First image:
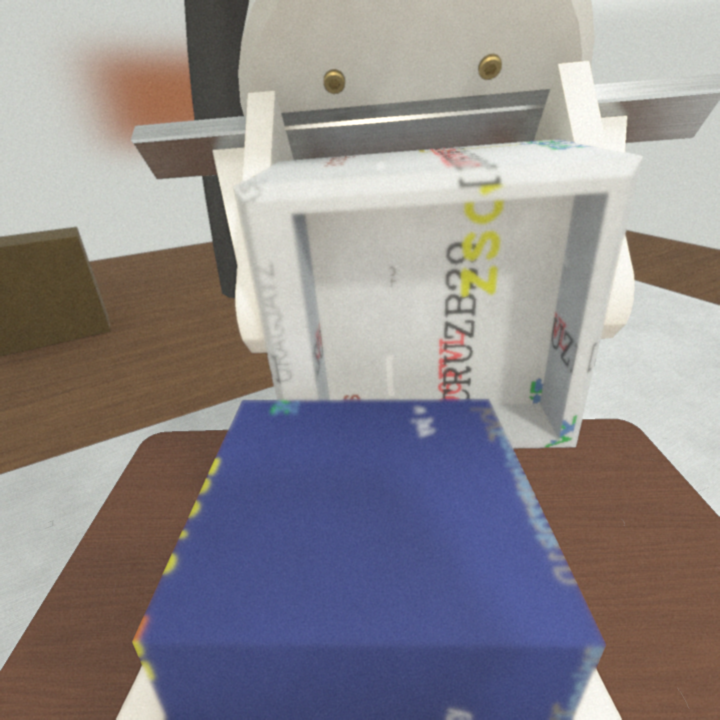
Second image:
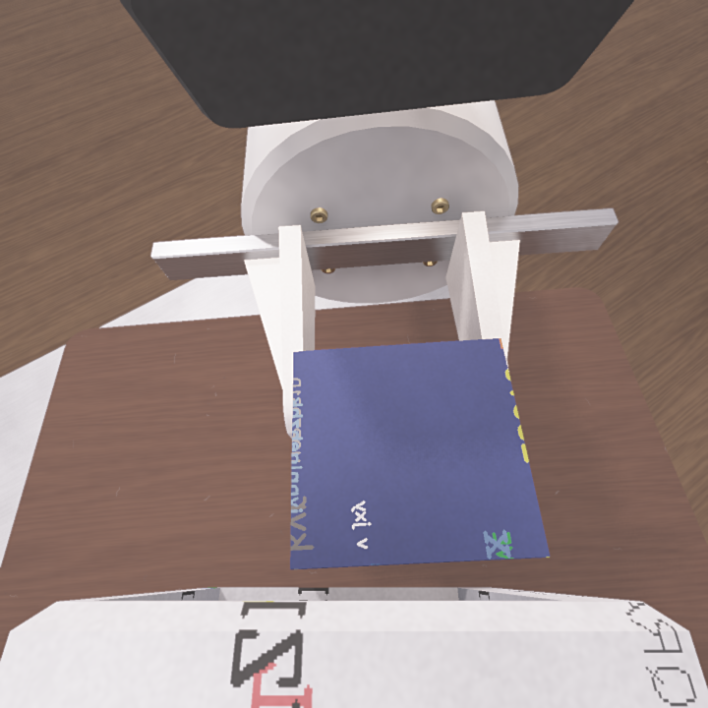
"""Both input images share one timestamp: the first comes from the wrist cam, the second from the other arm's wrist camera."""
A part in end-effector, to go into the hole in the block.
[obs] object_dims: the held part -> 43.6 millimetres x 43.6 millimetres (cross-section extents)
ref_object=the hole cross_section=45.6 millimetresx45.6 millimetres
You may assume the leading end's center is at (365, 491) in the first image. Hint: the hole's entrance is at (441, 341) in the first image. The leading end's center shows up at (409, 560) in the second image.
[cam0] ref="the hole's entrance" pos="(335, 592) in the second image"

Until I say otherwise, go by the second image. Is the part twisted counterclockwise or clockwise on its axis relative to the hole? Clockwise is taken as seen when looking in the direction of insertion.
clockwise

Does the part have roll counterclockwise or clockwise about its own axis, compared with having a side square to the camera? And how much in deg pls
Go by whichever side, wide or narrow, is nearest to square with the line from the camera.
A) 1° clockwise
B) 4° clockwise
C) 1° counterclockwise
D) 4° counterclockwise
D

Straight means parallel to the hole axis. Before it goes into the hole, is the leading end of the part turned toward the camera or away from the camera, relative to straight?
away

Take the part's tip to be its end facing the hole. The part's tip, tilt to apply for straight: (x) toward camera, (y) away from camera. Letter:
x

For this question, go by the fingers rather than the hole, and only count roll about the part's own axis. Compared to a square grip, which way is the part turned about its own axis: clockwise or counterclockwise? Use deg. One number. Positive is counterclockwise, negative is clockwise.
0

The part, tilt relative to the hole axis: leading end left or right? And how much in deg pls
right, 2°

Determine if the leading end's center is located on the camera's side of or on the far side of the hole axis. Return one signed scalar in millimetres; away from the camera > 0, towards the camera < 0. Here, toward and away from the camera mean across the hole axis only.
31.6

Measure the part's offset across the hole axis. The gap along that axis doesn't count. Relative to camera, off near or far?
Far

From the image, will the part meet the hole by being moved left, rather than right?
Yes
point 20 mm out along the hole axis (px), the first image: (459, 413)
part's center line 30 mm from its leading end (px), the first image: (366, 652)
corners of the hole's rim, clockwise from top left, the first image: (290, 213), (609, 191), (558, 439), (325, 444)
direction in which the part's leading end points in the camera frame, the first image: [0.02, -0.45, 0.89]
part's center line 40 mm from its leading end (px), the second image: (393, 384)
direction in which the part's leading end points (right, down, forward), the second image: [0.04, 0.90, -0.43]
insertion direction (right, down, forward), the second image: [0.00, 0.88, -0.48]
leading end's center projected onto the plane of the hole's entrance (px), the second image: (411, 586)
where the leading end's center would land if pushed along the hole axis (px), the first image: (366, 472)
